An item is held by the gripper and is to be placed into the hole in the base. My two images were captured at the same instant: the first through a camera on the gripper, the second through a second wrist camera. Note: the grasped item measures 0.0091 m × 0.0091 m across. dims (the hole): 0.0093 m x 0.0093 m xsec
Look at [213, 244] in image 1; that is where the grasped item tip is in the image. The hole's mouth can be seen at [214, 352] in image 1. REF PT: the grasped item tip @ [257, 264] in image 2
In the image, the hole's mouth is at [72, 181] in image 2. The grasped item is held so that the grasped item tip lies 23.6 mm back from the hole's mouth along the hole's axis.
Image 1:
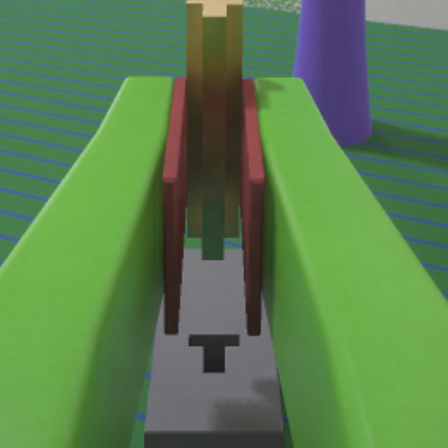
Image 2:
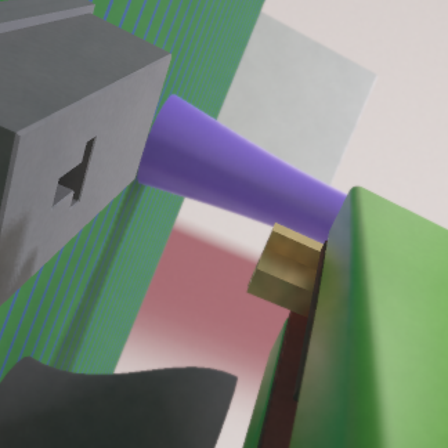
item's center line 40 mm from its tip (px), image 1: [214, 21]
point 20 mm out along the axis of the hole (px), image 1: [213, 256]
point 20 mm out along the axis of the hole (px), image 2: [232, 249]
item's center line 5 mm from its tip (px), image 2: [293, 280]
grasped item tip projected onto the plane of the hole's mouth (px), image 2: [67, 184]
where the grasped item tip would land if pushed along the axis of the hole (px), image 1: [213, 359]
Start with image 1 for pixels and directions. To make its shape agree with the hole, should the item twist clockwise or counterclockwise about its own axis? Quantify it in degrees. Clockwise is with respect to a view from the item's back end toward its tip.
0°
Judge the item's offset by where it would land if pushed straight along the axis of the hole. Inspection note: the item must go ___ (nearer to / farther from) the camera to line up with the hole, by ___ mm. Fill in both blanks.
Farther from, 1.6 mm
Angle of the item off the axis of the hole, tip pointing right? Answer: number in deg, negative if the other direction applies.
-1
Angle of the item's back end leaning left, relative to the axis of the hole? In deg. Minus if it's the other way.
-1
